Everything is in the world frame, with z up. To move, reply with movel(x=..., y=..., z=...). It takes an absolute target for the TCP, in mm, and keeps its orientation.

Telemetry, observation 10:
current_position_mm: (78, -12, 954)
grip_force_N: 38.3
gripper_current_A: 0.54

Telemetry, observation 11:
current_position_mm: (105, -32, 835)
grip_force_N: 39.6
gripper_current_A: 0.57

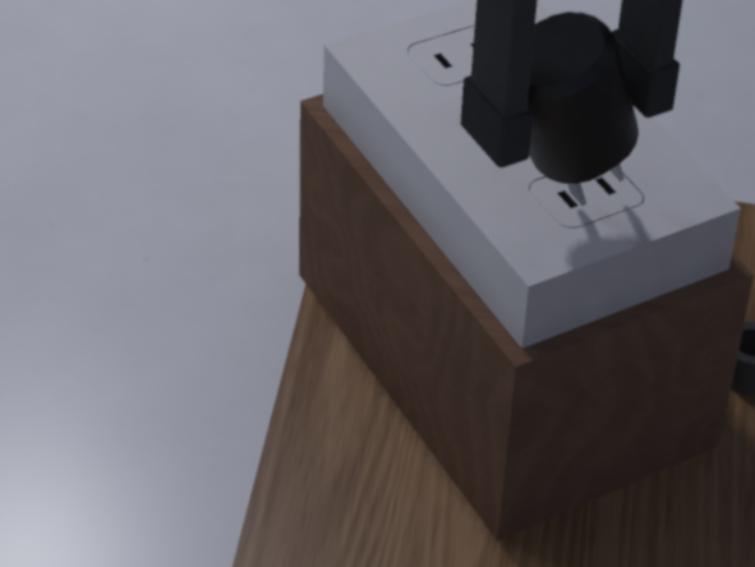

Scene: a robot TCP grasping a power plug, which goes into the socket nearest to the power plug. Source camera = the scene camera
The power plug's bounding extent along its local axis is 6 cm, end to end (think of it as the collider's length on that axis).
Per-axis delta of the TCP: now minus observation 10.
(27, -20, -119)
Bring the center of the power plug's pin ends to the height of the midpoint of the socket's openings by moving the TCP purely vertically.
movel(x=105, y=-32, z=829)
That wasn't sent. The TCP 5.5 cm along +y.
movel(x=105, y=23, z=835)
